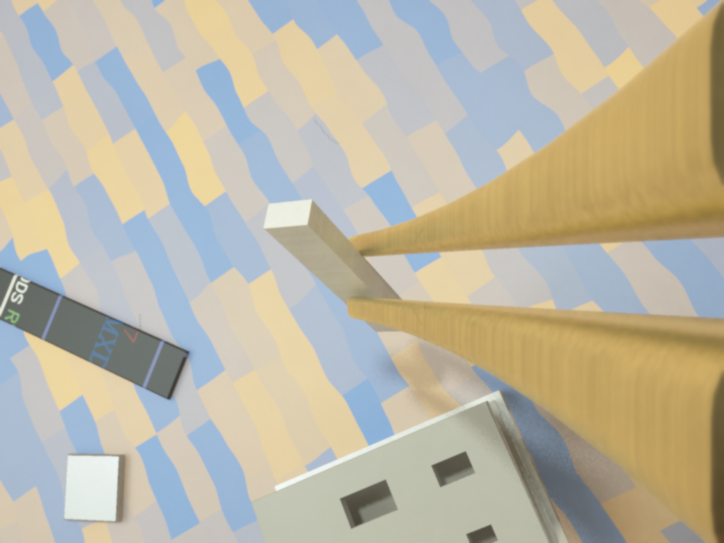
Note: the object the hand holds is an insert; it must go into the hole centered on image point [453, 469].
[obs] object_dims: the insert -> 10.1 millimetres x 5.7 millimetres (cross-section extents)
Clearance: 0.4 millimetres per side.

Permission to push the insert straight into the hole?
No. Tilt the insert's tail end 8.0° right and 16.0° toward the bottom of the picture, pivoting on its leading end. Roll it 25.2° counterclockwise, as seen from its tail end. Shift the insert 0.0119 m right and 0.0403 m toward the bottom of the picture. Then push it straight in.
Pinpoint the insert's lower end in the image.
[394, 321]
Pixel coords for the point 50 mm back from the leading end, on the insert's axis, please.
[310, 236]
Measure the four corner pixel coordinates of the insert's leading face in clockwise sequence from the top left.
[378, 312], [412, 311], [410, 331], [375, 331]
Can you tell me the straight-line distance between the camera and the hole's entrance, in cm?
21.1 cm
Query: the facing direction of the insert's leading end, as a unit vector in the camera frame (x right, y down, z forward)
[0.39, 0.42, 0.82]
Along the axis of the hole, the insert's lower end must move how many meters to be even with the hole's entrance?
Unclear from nearly end-on: about 0.0080 to 0.0310 m. A look from the side would settle it.
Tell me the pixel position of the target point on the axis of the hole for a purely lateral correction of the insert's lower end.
[440, 477]
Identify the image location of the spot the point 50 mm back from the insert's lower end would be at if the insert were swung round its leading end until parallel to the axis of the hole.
[337, 298]
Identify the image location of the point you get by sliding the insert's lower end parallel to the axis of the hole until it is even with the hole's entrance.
[410, 327]
